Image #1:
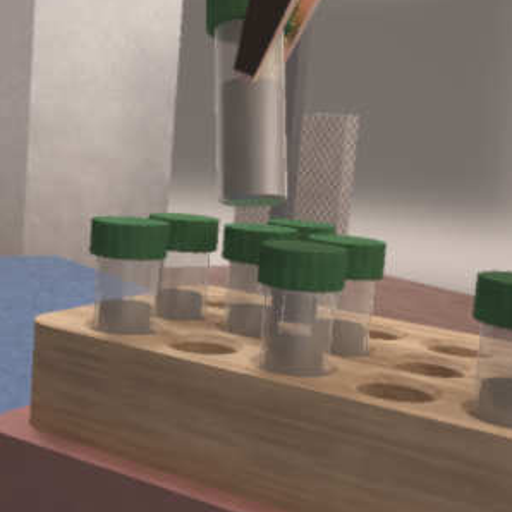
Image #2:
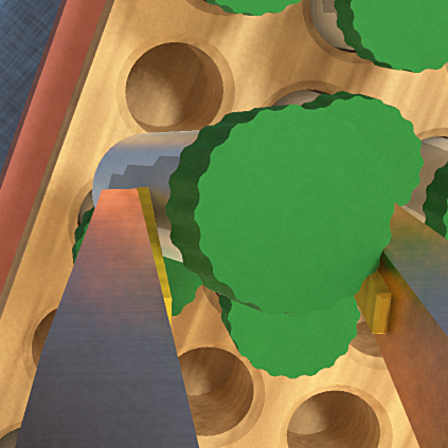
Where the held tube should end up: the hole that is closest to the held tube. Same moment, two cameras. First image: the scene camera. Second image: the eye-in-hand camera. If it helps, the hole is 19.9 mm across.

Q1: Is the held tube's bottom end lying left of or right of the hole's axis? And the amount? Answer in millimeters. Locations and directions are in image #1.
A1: 10.3 mm right
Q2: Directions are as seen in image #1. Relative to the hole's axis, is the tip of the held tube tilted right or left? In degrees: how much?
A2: 5.5° right
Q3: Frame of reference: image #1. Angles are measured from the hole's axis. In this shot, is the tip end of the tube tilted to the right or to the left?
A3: It's tilted to the right.
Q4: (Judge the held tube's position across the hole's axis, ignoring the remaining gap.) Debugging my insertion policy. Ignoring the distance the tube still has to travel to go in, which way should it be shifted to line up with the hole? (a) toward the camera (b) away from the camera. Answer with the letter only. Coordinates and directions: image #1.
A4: b
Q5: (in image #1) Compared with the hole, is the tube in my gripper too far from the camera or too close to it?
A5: It's too close to the camera.
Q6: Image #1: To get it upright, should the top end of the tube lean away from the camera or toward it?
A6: toward
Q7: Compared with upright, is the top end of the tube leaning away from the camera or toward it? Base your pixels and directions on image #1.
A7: away
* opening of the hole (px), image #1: (203, 343)
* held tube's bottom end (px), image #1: (252, 202)
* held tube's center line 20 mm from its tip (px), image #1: (250, 128)
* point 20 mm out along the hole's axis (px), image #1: (208, 274)
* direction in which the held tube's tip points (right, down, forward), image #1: [0.02, 1.00, -0.09]
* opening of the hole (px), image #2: (175, 92)
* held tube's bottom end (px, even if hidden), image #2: (146, 189)
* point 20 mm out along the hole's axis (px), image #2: (188, 101)
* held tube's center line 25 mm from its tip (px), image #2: (197, 197)
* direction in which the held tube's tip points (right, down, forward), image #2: [-0.18, -0.01, 0.98]
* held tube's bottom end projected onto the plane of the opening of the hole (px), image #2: (126, 152)
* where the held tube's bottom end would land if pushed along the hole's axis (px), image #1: (239, 357)
